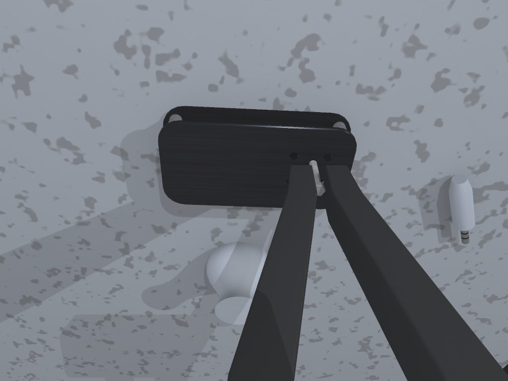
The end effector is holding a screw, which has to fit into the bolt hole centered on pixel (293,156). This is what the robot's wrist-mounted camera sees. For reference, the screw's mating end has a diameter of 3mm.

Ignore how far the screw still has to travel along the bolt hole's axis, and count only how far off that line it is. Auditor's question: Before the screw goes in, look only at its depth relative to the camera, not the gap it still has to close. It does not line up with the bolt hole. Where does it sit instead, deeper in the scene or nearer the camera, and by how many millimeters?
Deeper in the scene, 3.7 mm
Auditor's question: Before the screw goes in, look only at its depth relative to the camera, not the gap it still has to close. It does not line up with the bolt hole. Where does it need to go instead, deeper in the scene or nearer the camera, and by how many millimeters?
Nearer the camera, 3.7 mm
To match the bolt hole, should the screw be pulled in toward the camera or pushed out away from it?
Pulled in
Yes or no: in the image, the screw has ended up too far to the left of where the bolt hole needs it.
No
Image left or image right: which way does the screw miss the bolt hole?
Image right
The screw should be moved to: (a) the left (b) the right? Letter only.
a
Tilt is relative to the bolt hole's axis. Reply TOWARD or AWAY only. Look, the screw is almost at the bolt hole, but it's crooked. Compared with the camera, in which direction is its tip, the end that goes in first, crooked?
AWAY
